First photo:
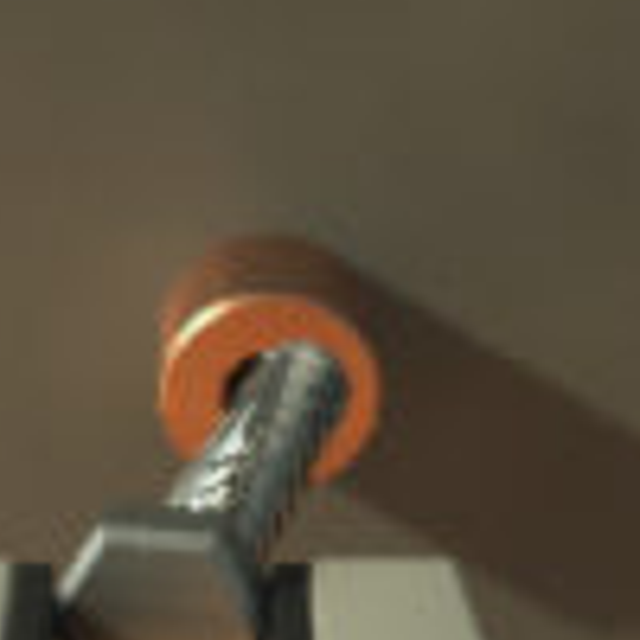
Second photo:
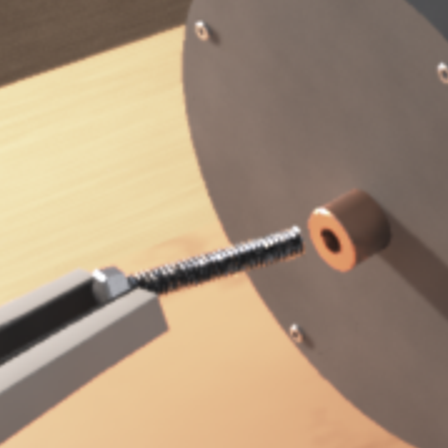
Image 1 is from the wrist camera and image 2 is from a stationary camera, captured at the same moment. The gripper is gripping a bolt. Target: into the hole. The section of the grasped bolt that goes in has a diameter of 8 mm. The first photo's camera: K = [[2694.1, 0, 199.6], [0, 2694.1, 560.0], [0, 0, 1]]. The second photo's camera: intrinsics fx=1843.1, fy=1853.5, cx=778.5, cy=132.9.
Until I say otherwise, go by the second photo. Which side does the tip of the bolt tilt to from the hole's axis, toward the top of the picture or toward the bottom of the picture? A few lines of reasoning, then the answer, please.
Tip at [299, 241]
50 mm back along its center line: [112, 295]
If it were straight, that would be at [139, 333]
The difference has a component of 46.8 px toward the top of the picture
At about 4.08 px/mm, that's 46.8 / 4.08 = 11.5 mm
Its tail end leans asin(11.5 / 50) = 13° that way, so its tip points toward the bottom of the picture
Answer: Down
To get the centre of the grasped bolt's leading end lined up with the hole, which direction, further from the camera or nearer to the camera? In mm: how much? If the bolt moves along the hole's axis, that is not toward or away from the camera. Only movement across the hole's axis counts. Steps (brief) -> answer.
The second photo: tip at [299, 241], hole at [331, 241]
The first photo: tip at [303, 388], hole at [270, 397]
Let g be the gap along the axis, d the offset away from the second photo's camera, and s the offset downward in the second photo
s ≈ -4.2 mm
In the second photo it looks 7.0 mm out along the axis: 0.87 g + 0.49 d = 7.0
In the first photo it looks 2.6 mm across the axis (right is positive): -0.92 d + 0.4 s = 2.6
Solving: g = 10.7 mm, d = -4.7 mm
Answer: 4.7 mm further
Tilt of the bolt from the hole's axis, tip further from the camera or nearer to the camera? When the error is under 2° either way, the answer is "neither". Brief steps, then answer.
If it were straight, the bolt would be seen about 62° from end-on
It's seen about 69° from end-on
Its tail end leans 69 - 62 = 7° further from the camera, so its tip points nearer to the camera
Answer: Nearer
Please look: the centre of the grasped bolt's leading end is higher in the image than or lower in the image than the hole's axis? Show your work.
Tip at [299, 241], hole at [331, 241]
Gap along the axis ≈ 10.6 mm
Pushed straight in, it lands at [330, 223]
Its miss has a component of 15.6 px toward the top of the picture
Scale that way ≈ 3.74 px/mm
Offset = 15.6 / 3.74 = 4.2 mm
Answer: Higher
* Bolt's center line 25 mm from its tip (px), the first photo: [241, 488]
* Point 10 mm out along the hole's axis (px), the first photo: [273, 451]
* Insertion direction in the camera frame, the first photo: [0.00, -0.49, 0.87]
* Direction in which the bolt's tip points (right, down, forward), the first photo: [0.21, -0.34, 0.92]
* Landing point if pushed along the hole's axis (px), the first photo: [299, 332]
